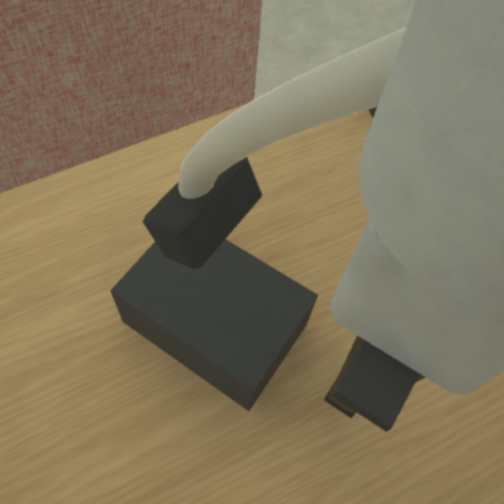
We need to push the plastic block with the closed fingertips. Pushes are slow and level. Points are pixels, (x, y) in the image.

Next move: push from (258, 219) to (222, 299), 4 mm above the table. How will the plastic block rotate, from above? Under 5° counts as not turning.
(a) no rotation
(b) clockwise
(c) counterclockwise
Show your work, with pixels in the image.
In the image, it goes mostly down.
The center of mass is at (214, 309). Projected to the push's height, it's at (214, 321).
The push's line passes through the center of mass.
Pushing down, through the center of mass, slides it with almost no turn.
Answer: a
